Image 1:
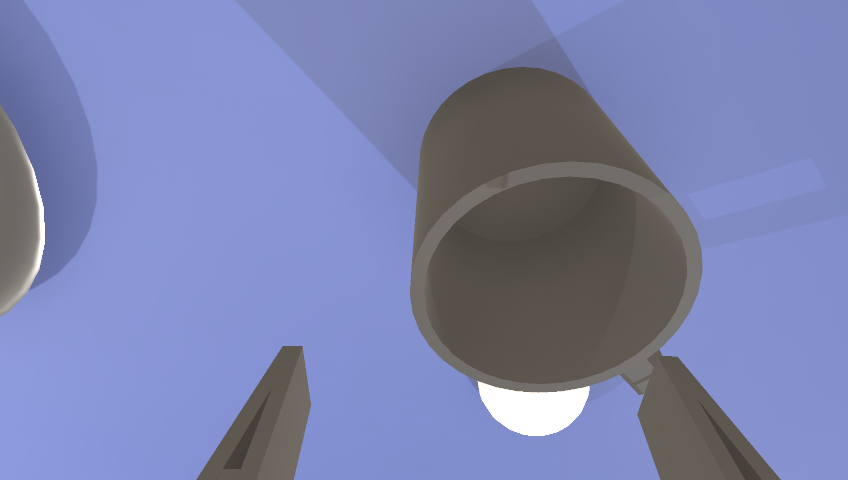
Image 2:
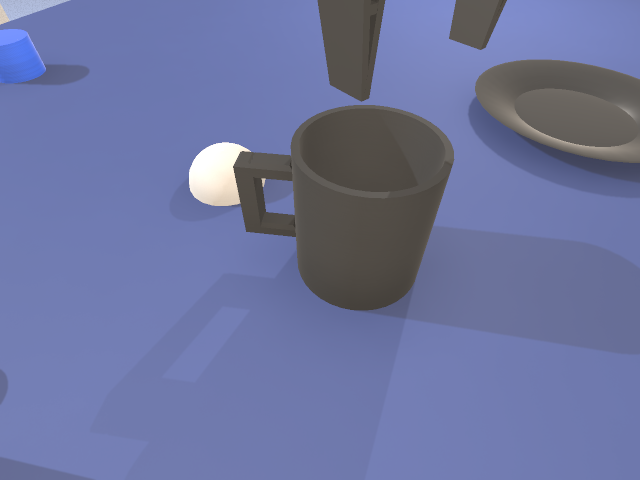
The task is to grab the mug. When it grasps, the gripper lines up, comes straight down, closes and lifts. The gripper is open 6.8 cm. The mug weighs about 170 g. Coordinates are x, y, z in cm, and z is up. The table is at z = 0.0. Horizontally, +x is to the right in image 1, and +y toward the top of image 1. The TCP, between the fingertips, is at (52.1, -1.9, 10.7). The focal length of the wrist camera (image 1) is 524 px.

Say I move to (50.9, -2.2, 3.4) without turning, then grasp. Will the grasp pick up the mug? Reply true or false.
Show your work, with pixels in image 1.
Open fingertips: (320, 214) and (532, 219)
Their height above the table: 3.4 cm
Way in: clear.
The fingers overlap it by 4.4 cm from their tips.
Width at the pads: 0.6 cm
Once gripped, the pads press on it about 10° from head-on.
Weight: about 170 g
Center of mass: (537, 219), 3.7 cm horizontally from the middle of where it's gripped
The pads can hold that.
Answer: true

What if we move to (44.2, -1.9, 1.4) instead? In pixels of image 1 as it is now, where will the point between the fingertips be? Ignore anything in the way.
(237, 177)

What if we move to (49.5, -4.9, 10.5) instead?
(358, 462)

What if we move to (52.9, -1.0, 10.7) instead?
(519, 349)

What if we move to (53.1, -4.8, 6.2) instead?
(497, 338)

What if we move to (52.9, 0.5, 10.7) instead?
(531, 288)

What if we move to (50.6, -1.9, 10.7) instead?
(403, 380)
